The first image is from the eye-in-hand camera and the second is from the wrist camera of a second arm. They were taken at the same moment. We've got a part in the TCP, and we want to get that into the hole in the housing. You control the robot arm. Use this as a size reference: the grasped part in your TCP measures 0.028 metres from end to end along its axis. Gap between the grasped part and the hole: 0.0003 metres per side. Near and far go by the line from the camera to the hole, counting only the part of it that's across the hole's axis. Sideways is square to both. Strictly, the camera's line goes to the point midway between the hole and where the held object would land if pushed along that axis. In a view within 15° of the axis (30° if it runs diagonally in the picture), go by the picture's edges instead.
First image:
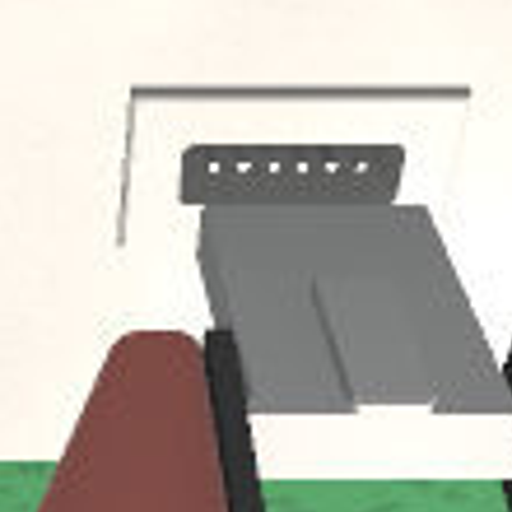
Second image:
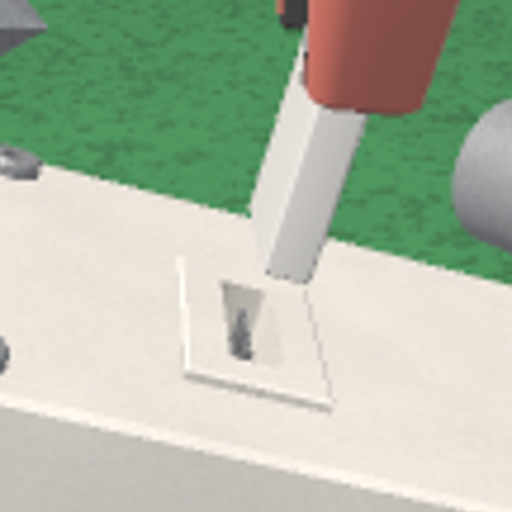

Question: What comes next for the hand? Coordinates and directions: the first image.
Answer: It's lined up and straight, so push it straight in.
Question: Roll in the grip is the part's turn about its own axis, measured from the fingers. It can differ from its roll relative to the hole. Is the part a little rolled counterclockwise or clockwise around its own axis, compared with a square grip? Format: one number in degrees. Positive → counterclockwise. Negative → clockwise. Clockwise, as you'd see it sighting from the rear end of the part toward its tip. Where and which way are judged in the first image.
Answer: 0
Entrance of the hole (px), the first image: (291, 175)
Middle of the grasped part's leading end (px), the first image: (310, 230)
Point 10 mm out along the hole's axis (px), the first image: (312, 236)
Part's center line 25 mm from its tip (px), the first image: (375, 417)
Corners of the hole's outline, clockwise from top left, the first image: (183, 145), (407, 145), (396, 204), (177, 204)
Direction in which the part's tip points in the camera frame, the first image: [0.00, -0.61, 0.79]
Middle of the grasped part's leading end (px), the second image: (277, 244)
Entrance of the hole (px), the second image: (251, 322)
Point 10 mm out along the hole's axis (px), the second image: (280, 236)
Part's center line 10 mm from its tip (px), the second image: (307, 154)
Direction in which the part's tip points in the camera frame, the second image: [-0.30, 0.88, 0.38]
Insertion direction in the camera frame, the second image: [-0.30, 0.88, 0.38]
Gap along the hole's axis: 9.0 mm
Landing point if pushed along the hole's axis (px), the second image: (251, 322)
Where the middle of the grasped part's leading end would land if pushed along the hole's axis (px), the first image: (291, 175)
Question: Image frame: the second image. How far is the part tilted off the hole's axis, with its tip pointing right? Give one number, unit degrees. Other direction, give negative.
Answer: 0
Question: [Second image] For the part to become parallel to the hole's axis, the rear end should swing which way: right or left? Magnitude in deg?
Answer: 0°
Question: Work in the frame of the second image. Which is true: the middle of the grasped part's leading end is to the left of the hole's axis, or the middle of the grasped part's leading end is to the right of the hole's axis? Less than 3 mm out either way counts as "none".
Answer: none
